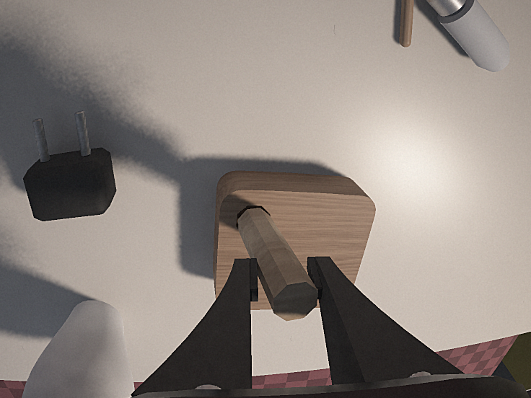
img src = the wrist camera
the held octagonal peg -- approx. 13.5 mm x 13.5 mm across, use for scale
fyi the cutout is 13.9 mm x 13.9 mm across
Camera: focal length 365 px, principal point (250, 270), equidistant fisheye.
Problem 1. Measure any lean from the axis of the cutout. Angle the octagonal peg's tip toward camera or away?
toward
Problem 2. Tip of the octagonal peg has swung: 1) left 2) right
1
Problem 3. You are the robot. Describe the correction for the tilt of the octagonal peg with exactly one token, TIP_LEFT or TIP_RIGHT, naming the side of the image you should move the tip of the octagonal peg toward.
TIP_RIGHT
